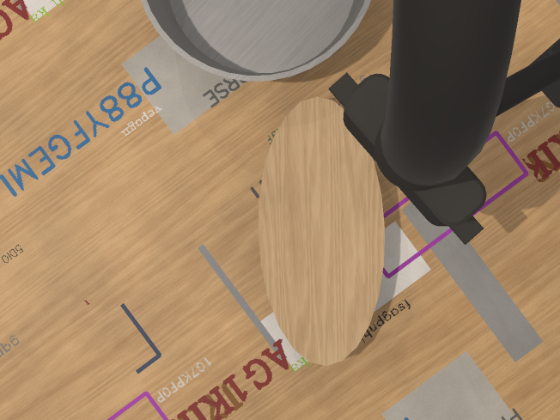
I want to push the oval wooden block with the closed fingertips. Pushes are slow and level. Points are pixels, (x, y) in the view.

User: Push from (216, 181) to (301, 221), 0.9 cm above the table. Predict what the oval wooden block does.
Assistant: It slides along with almost no turn.

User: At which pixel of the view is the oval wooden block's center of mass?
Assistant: (321, 231)

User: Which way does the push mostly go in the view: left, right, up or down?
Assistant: right
